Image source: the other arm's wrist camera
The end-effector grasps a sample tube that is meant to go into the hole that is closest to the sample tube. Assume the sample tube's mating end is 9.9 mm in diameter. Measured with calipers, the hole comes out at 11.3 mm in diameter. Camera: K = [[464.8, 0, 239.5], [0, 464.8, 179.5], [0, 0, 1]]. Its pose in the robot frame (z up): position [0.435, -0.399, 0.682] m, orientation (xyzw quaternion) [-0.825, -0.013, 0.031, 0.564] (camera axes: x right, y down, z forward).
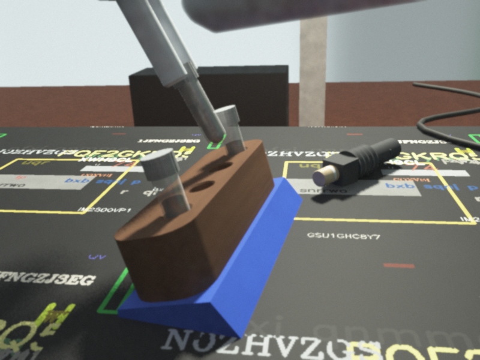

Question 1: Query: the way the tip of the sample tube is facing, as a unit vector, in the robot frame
[0.44, -0.06, -0.90]
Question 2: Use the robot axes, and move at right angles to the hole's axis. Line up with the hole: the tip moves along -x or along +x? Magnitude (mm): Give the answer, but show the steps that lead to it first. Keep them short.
Move right ≈ -3.4 mm, along [0.95, 0.19, 0.24]
Move farther from the camera ≈ -6.6 mm, along [-0.16, 0.98, -0.11]
x: -3.4 × 0.95 + -6.6 × -0.16 = -2.2 mm
Answer: 2.2 mm -x
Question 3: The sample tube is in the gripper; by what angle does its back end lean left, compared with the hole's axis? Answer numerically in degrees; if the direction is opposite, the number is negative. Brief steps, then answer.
Tip at (220, 143)
30 mm back along its center line: (189, 86)
If it were straight, that would be at (200, 81)
The difference has a component of 12.7 px left
At about 2.19 px/mm, that's 12.7 / 2.19 = 5.8 mm
Its back end leans asin(5.8 / 30) = 11° that way, so its tip points right
Answer: 11
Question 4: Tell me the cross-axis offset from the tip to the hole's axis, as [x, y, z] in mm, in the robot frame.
[-2.1, -7.2, -0.1]
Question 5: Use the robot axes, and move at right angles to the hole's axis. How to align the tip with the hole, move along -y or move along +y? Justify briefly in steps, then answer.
Move right ≈ -3.4 mm, along [0.95, 0.19, 0.24]
Move farther from the camera ≈ -6.6 mm, along [-0.16, 0.98, -0.11]
y: -3.4 × 0.19 + -6.6 × 0.98 = -7.1 mm
Answer: -y
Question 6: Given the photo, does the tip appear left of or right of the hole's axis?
Right
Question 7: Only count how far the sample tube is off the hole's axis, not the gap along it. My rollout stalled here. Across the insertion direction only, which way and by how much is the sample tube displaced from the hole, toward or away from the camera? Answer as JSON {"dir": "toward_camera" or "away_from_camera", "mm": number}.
{"dir": "away_from_camera", "mm": 6.6}
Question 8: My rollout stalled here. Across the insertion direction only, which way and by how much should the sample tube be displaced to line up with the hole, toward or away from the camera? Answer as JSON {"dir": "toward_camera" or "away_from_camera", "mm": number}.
{"dir": "toward_camera", "mm": 6.6}
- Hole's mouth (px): (220, 167)
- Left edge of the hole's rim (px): (208, 170)
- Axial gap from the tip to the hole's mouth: 9.1 mm
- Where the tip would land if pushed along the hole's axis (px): (226, 161)
